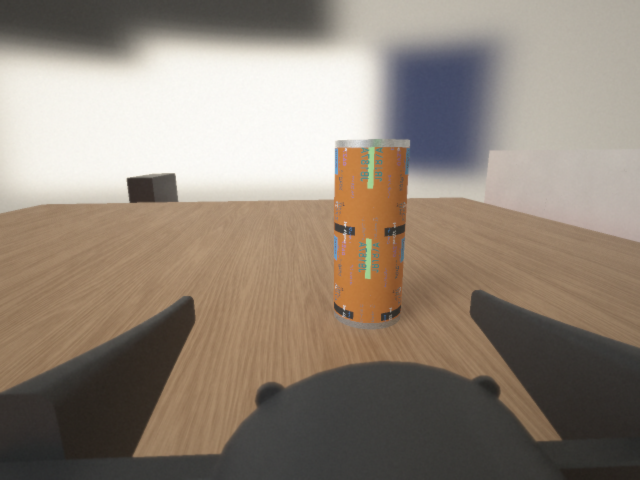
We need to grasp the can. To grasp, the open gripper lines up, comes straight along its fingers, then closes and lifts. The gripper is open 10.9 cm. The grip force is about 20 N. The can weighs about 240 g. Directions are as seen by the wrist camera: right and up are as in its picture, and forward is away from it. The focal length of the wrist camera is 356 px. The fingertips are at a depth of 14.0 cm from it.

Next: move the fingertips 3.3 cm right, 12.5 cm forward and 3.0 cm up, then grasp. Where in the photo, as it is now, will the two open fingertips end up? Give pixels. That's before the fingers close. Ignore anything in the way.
(299, 236) and (444, 234)

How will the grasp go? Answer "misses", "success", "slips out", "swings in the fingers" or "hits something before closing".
success
